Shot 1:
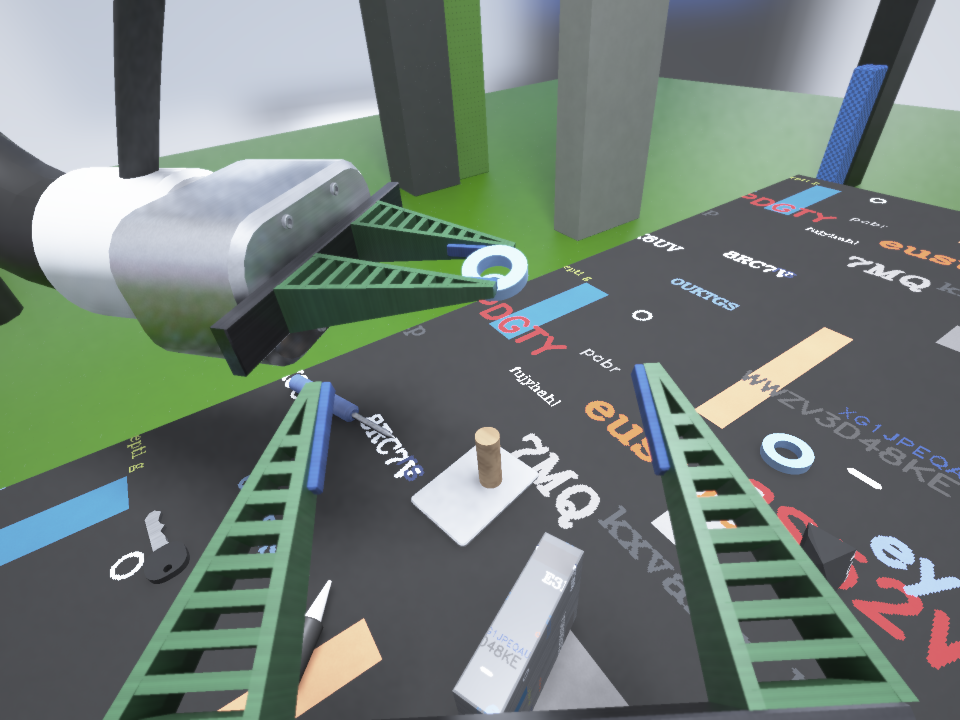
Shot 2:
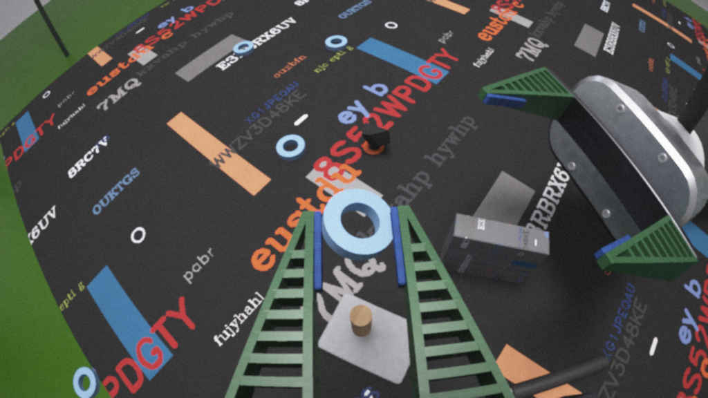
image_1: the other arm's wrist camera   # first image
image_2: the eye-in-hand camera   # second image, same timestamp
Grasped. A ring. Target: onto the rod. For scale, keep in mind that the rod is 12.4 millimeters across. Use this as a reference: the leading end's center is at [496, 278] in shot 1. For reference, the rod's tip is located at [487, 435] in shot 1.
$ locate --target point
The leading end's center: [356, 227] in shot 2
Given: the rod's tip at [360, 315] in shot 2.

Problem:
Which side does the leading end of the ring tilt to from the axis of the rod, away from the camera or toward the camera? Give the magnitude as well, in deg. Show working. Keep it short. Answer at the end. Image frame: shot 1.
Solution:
If it were straight, the ring would be seen about 62° from end-on
It's seen about 47° from end-on
Its top leans 62 - 47 = 15° toward the camera, so its leading end points away from the camera
Answer: Away, 15 deg
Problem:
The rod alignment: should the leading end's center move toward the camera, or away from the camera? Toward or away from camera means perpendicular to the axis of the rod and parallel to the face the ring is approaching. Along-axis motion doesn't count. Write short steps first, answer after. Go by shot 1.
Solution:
Shot 1: leading end at [496, 278], rod at [487, 435]
Shot 2: leading end at [356, 227], rod at [360, 315]
Let g be the gap along the axis, d the offset away from shot 1's camera, and s the offset to the right in shot 1
s ≈ 8.5 mm
In shot 1 it looks 58.7 mm out along the axis: 0.68 g + 0.73 d - 0.02 s = 58.7
In shot 2 it looks 0.3 mm across the axis (right is positive): -0.96 d - 0.28 s = 0.3
Solving: g = 89.6 mm, d = -2.8 mm
Answer: Away
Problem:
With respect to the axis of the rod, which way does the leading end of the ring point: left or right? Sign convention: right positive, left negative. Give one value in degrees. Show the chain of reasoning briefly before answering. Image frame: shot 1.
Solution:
Leading end at [496, 278]
10 mm back along its center line: [492, 258]
If it were straight, that would be at [494, 254]
The difference has a component of 2.3 px left
At about 2.74 px/mm, that's 2.3 / 2.74 = 0.8 mm
Its top leans asin(0.8 / 10) = 5° that way, so its leading end points right
Answer: 5
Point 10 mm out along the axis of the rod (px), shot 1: [485, 421]
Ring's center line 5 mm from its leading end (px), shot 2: [359, 221]
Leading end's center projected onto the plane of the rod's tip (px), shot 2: [360, 300]
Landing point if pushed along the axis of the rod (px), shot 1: [504, 439]
